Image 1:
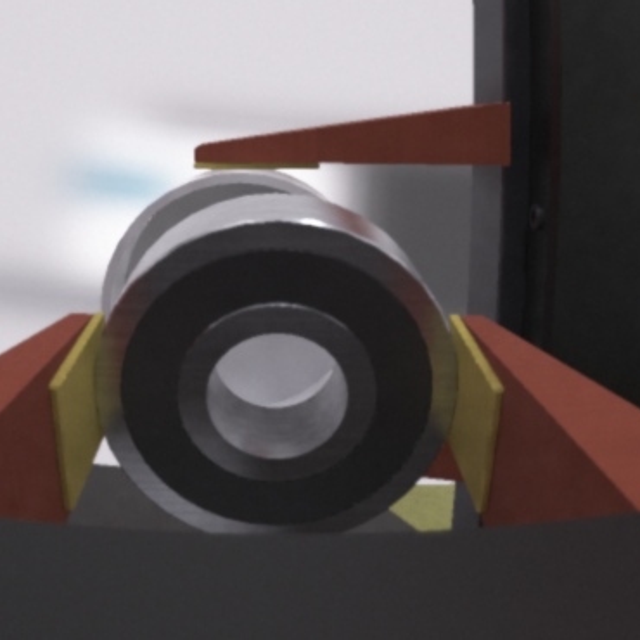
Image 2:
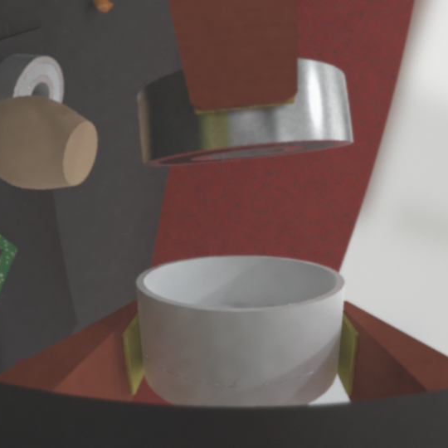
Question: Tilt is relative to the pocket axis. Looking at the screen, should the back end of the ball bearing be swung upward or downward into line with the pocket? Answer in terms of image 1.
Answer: upward
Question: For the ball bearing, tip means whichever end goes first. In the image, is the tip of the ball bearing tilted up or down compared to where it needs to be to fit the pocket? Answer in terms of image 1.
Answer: up
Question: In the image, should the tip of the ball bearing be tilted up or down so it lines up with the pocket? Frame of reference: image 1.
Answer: down
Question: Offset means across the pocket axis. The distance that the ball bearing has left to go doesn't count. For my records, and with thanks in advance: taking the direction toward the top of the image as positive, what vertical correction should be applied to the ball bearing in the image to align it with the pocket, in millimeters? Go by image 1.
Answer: -2 mm
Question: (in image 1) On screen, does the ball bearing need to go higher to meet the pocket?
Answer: No
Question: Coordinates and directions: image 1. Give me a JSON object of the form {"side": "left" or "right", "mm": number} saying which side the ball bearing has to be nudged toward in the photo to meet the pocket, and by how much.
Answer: {"side": "left", "mm": 6}
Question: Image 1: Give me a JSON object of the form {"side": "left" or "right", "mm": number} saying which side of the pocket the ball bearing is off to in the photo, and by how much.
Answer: {"side": "right", "mm": 6}
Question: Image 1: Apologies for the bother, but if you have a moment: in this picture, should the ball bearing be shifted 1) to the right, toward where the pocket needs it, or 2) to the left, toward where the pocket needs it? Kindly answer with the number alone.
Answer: 2
